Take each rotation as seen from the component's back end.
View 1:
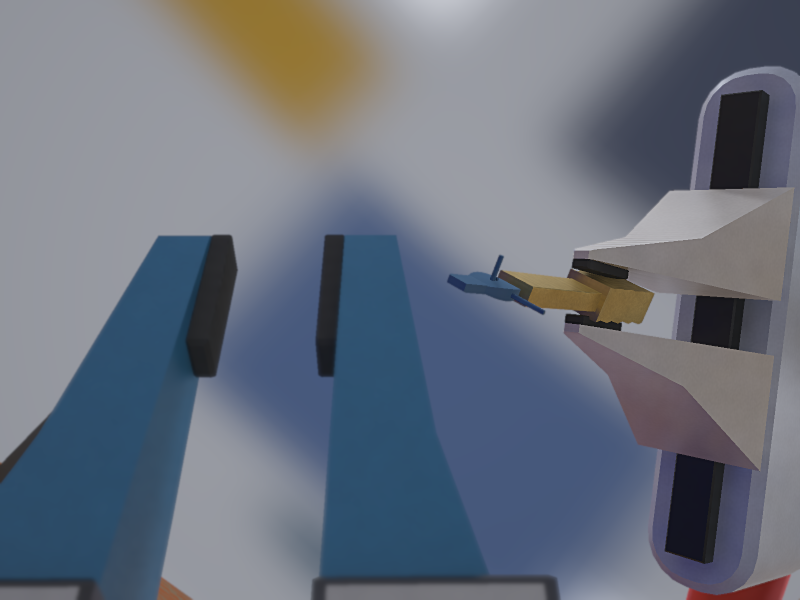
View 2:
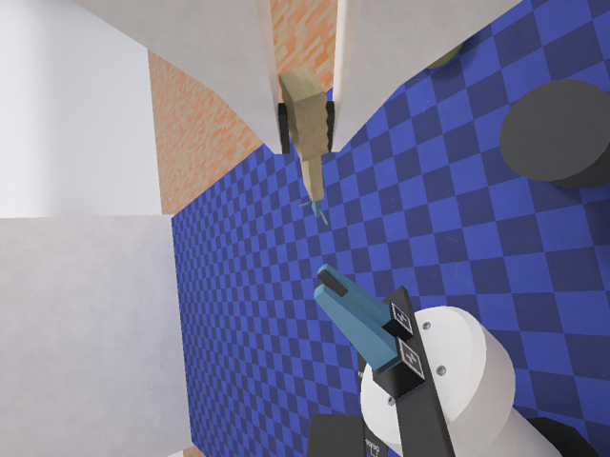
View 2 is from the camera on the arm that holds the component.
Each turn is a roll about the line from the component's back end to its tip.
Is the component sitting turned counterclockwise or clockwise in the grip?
counterclockwise

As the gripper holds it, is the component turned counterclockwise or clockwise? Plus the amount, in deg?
counterclockwise, 20°

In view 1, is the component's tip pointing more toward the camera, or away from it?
toward
